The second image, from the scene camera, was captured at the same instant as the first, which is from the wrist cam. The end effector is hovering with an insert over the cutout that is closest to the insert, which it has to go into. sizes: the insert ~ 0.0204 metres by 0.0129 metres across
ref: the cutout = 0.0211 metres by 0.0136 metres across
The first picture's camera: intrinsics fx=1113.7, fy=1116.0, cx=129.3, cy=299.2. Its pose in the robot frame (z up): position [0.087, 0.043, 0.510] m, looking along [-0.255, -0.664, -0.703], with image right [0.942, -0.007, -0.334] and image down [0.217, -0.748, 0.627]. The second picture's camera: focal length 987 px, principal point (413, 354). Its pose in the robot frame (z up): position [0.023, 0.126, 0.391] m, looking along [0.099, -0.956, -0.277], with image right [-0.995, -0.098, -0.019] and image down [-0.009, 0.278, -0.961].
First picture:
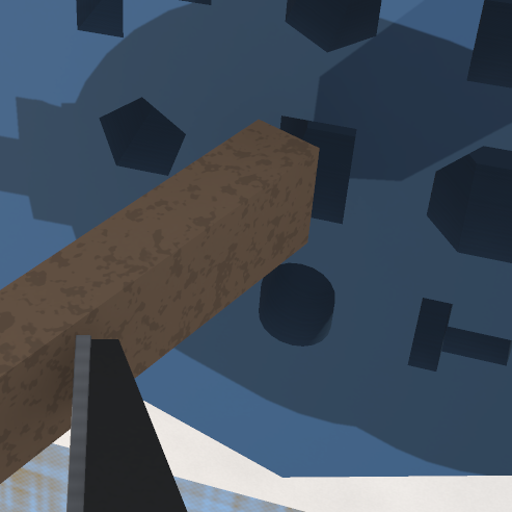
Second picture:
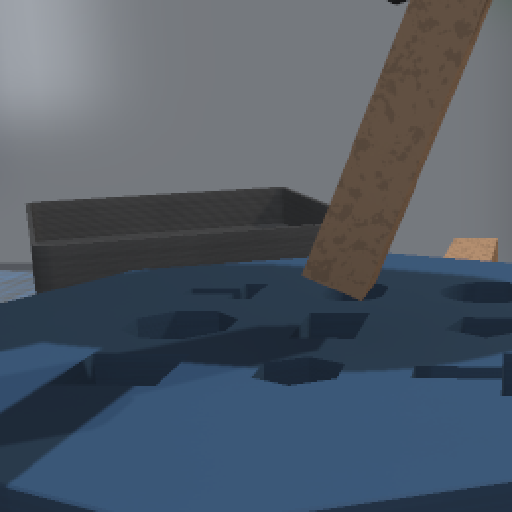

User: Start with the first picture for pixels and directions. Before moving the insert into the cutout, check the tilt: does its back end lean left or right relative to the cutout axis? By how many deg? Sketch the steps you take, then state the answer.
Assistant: Tip at (283, 182)
50 mm back along its center line: (81, 327)
If it were straight, that would be at (201, 374)
The difference has a component of 131.2 px left
At about 6.75 px/mm, that's 131.2 / 6.75 = 19.4 mm
Its back end leans asin(19.4 / 50) = 23° that way, so its tip points right
=> left, 23°

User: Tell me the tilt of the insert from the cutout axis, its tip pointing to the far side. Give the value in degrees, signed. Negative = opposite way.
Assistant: -7

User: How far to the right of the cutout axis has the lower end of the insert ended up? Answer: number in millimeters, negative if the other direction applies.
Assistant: -4.1

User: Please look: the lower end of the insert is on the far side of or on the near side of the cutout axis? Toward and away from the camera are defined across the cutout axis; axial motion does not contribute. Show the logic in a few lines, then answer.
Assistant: The first picture: tip at (283, 182), cutout at (312, 171)
The second picture: tip at (340, 278), cutout at (331, 325)
Let g be the gap along the axis, d the offset away from the first picture's camera, and s the offset to the right in the first picture
s ≈ -4.1 mm
In the first picture it looks 3.5 mm out along the axis: 0.58 g + 0.81 d + 0.01 s = 3.5
In the second picture it looks 9.5 mm out along the axis: 0.97 g + 0.23 d + 0.1 s = 9.5
Solving: g = 11.1 mm, d = -3.5 mm
=> near side
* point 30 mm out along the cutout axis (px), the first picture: (273, 270)
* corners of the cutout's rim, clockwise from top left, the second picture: (309, 313), (369, 313), (355, 338), (289, 337)
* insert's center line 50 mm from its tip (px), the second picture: (435, 44)
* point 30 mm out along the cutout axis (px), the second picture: (325, 183)
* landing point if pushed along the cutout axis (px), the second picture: (342, 330)
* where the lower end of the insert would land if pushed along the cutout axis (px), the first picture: (297, 148)

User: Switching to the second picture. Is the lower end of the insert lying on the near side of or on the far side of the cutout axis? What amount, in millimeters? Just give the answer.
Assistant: near side, 4.8 mm

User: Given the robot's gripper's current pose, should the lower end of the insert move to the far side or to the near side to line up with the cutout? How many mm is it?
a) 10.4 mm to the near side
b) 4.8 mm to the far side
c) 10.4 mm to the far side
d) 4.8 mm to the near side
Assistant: b
